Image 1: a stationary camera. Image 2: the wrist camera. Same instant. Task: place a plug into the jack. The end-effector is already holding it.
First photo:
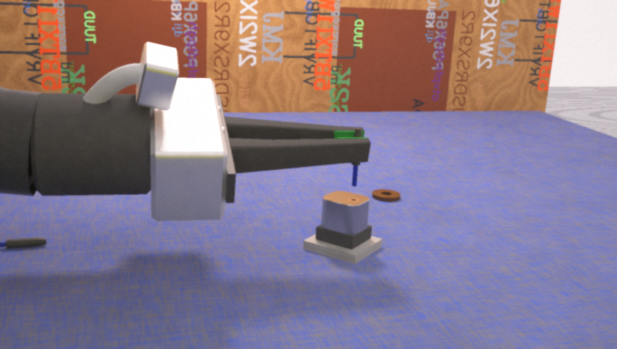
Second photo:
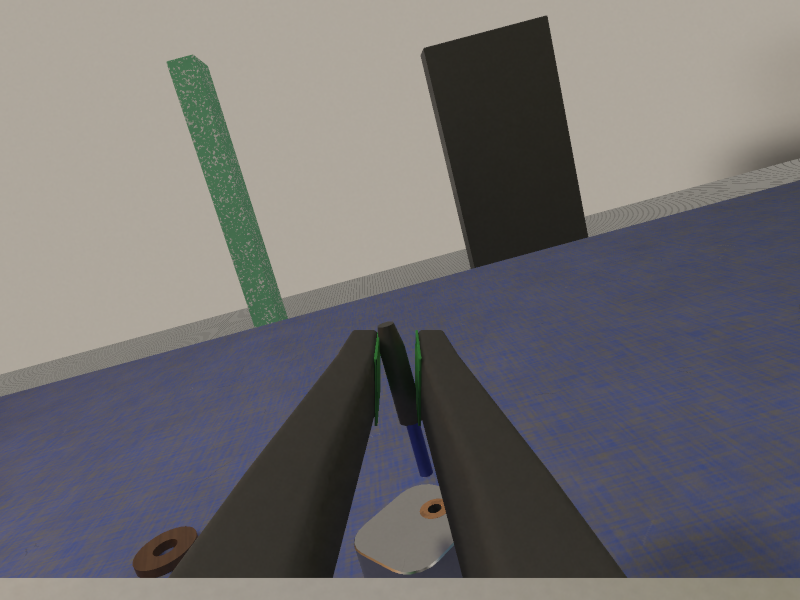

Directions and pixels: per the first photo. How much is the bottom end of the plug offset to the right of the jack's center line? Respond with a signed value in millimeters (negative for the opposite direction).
0
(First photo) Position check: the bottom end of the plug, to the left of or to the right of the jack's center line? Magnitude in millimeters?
0 mm
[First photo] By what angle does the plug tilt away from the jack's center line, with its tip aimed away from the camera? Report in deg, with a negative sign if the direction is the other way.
0
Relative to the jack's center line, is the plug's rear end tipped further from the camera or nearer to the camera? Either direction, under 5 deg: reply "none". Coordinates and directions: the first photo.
none
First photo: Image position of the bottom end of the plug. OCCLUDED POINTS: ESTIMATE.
(354, 186)
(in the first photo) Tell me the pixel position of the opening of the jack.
(353, 199)
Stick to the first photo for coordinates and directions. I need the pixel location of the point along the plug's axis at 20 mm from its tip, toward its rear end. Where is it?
(355, 161)
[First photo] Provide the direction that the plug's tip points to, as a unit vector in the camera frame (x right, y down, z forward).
[-0.05, 0.96, 0.28]
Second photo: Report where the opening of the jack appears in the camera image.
(434, 508)
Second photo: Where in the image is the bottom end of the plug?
(426, 474)
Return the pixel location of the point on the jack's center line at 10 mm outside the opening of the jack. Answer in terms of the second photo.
(426, 479)
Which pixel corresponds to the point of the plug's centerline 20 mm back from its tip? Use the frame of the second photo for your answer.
(409, 413)
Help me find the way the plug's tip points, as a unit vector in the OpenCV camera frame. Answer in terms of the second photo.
[0.25, 0.95, 0.21]
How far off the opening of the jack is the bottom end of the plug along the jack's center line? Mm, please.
12 mm
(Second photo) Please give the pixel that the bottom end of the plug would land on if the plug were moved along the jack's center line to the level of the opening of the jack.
(436, 509)
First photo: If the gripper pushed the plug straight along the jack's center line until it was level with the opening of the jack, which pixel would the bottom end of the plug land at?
(353, 200)
